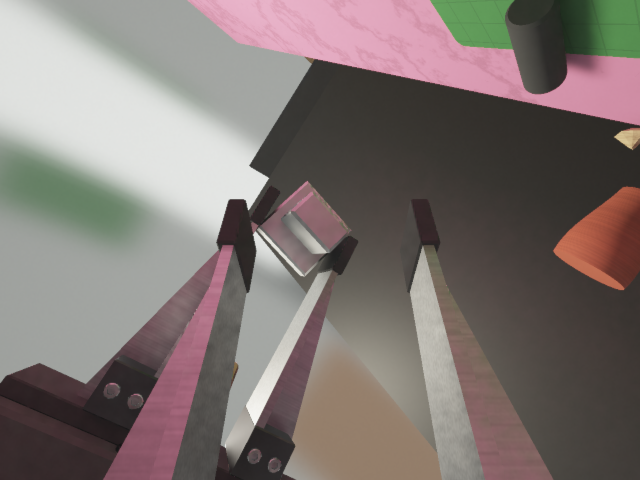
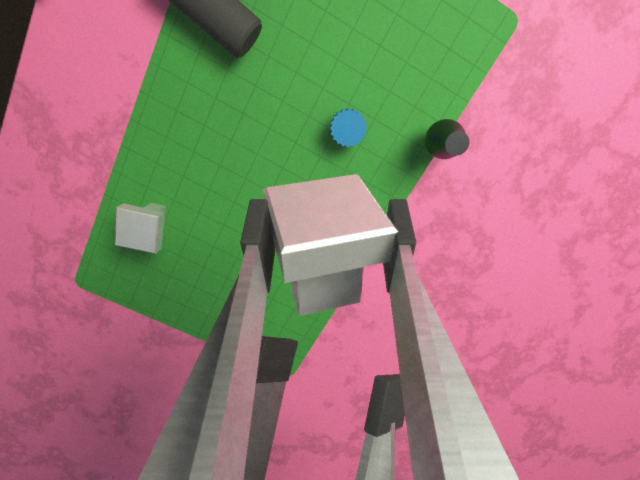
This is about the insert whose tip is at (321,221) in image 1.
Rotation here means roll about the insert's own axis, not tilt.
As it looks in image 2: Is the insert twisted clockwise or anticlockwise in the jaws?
Anticlockwise
